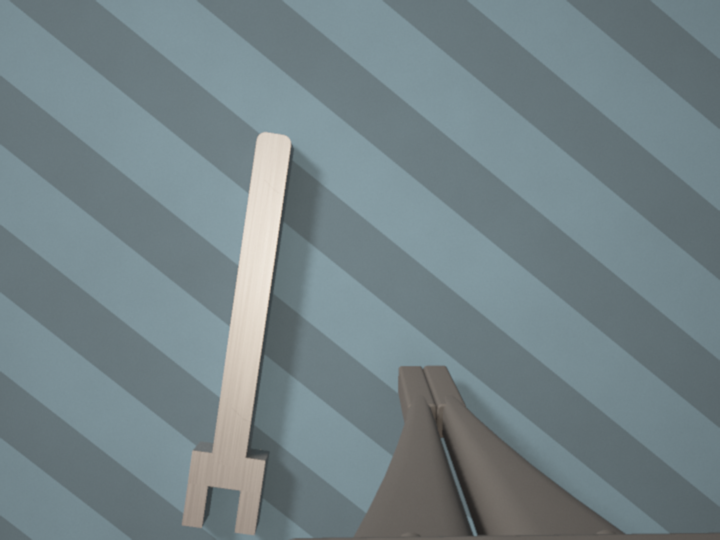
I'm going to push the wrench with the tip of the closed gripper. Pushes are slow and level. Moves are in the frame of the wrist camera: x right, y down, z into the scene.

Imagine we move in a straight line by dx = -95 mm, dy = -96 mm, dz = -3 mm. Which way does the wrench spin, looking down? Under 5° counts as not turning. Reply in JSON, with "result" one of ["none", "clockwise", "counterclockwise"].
{"result": "counterclockwise"}

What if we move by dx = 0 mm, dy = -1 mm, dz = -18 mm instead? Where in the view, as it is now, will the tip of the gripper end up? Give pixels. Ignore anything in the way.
(430, 391)

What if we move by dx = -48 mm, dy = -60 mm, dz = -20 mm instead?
(292, 223)

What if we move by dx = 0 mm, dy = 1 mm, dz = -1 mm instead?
(422, 382)
